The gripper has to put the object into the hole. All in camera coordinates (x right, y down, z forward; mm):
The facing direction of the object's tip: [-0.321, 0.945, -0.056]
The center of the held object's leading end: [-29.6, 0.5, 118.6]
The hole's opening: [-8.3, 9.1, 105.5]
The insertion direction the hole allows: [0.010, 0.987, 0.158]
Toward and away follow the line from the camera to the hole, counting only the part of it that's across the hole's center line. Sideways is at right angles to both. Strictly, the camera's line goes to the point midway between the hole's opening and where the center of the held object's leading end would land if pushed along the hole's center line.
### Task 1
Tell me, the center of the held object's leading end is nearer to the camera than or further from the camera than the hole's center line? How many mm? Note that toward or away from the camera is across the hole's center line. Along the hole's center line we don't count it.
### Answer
17.7 mm further
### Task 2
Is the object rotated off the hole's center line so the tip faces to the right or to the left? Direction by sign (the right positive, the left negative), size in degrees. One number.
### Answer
-21
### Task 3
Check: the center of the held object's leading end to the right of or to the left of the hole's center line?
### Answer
left
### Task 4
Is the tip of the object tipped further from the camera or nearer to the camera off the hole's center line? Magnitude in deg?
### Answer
9° nearer
